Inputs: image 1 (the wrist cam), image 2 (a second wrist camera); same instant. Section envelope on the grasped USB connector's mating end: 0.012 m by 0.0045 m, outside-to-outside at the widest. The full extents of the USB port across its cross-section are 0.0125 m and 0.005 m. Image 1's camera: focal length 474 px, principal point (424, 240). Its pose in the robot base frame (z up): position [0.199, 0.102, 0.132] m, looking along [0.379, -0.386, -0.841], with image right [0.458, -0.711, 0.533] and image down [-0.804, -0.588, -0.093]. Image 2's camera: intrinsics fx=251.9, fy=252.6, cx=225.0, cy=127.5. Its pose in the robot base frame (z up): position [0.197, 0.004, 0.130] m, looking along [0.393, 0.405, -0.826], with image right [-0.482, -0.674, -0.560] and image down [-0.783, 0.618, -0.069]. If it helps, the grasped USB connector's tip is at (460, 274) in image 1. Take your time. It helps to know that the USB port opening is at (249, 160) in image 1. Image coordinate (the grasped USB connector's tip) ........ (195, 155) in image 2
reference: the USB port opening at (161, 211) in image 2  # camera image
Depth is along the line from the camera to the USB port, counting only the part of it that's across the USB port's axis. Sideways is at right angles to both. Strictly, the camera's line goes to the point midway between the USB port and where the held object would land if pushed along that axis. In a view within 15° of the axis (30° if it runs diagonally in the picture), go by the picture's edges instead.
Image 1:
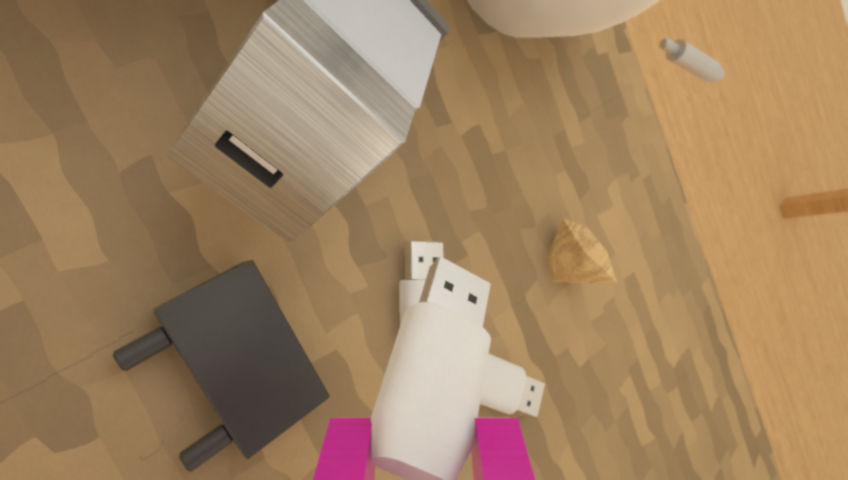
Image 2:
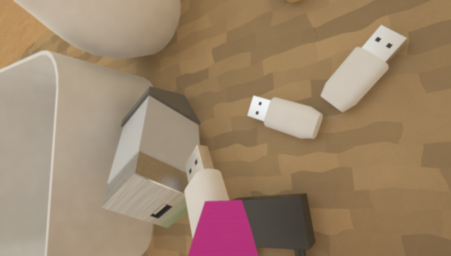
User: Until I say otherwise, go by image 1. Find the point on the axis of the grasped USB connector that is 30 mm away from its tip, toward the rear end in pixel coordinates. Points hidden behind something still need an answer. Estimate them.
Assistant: (424, 420)
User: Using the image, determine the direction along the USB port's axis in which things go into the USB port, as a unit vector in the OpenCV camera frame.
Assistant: [0.12, -0.64, 0.76]
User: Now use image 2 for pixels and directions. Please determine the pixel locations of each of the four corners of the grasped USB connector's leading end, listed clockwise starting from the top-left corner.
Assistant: (196, 144), (207, 145), (194, 165), (184, 164)
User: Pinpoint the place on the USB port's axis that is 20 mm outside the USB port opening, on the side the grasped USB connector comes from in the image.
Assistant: (158, 252)
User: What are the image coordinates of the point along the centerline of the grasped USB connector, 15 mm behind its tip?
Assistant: (203, 189)
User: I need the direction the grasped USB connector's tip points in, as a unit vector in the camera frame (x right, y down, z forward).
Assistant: [-0.26, -0.71, 0.66]
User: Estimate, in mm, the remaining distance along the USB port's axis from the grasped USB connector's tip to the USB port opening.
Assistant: 3.8 mm
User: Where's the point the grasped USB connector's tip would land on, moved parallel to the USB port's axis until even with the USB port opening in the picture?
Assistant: (195, 148)
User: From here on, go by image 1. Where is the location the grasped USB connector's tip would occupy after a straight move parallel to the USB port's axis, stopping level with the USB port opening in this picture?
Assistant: (461, 261)
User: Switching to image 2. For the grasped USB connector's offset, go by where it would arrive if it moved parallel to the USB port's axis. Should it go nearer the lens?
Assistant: No
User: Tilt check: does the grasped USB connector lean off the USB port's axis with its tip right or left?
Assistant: left
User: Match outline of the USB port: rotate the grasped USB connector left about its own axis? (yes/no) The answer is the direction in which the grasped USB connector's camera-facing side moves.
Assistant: no
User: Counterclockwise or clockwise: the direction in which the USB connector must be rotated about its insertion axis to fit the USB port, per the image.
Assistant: clockwise
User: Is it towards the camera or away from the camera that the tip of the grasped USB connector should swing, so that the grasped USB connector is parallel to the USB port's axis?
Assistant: away
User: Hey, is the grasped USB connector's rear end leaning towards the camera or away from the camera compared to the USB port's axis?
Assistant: away
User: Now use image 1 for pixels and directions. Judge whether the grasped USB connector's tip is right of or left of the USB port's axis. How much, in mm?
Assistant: right, 45.0 mm
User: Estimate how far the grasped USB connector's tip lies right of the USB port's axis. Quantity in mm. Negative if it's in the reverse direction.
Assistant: 45.0
